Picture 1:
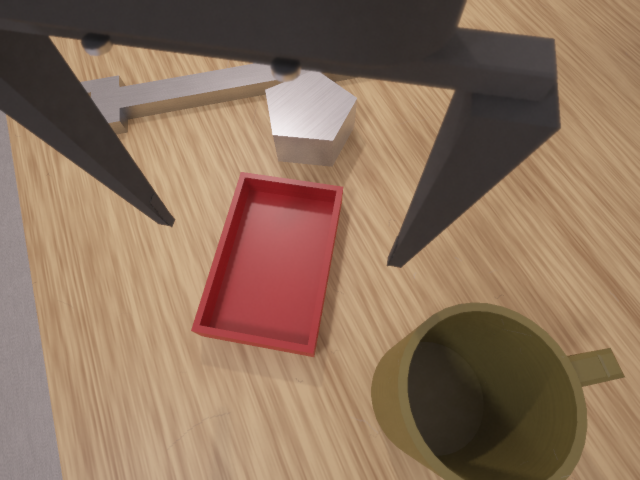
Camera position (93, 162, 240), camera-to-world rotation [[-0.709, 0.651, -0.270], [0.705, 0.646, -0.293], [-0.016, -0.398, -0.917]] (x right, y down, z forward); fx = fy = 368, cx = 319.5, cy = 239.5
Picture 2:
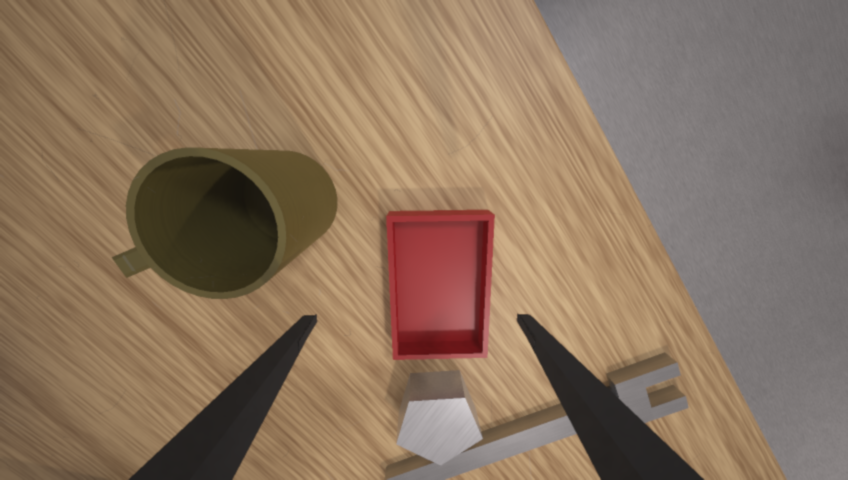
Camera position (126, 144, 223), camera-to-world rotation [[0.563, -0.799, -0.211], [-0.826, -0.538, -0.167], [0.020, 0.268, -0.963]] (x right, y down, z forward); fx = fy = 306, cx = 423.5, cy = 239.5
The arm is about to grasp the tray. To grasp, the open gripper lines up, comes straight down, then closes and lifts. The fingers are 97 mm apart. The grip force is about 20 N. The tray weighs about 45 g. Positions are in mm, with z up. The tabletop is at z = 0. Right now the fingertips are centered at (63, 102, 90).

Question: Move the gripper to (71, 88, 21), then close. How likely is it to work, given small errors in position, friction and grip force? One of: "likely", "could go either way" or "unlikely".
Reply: could go either way
